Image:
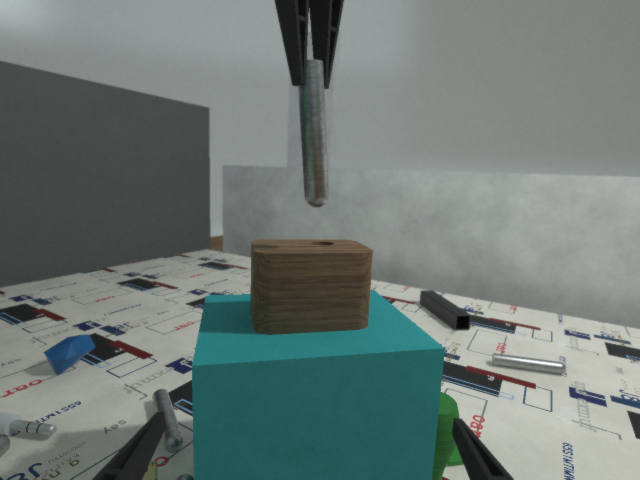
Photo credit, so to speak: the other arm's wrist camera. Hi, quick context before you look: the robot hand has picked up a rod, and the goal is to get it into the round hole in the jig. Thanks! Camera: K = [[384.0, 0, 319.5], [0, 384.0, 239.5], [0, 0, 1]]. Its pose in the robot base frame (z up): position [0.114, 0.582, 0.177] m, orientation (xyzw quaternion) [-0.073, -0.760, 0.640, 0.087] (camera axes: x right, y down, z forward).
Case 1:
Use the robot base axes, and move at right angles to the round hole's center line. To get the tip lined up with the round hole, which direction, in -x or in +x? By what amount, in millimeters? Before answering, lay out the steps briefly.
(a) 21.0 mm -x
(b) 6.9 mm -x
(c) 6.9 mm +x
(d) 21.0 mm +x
Move right ≈ 3.2 mm, along [-0.97, 0.23, 0.00]
Move away from the camera ≈ 16.7 mm, along [-0.23, -0.97, 0.00]
x: 3.2 × -0.97 + 16.7 × -0.23 = -6.9 mm
Answer: b
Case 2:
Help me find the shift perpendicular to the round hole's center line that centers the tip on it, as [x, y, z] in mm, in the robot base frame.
[-7.0, -15.5, 0.0]
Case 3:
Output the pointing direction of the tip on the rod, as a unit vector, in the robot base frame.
[-0.10, -0.03, -0.99]
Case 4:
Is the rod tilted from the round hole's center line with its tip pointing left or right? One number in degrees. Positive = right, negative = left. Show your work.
Tip at (317, 207)
50 mm back along its center line: (311, 95)
If it were straight, that would be at (321, 96)
The difference has a component of 10.0 px left
At about 2.23 px/mm, that's 10.0 / 2.23 = 4.5 mm
Its upper end leans asin(4.5 / 50) = 5° that way, so its tip points right
Answer: 5
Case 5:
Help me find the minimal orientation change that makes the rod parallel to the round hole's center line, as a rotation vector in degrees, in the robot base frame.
[1, -6, 0]
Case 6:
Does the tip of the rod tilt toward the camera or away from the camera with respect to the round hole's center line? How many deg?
Away, 3°
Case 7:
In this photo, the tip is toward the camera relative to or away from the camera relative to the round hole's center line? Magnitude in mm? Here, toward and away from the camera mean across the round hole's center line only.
Can't tell exactly from this view: somewhere between 21.0 mm toward and 8.0 mm toward. A closer look or another angle would help.
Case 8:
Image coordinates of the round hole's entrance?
(322, 243)
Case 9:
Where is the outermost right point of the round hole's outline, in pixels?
(334, 243)
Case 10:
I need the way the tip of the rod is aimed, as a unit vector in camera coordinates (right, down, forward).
[0.05, 0.98, 0.21]
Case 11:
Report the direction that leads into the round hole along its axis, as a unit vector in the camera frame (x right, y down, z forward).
[-0.04, 0.99, 0.17]
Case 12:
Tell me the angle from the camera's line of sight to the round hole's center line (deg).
80°
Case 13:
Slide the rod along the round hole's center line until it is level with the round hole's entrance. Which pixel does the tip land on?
(315, 249)
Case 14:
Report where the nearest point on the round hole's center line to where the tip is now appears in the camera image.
(324, 204)
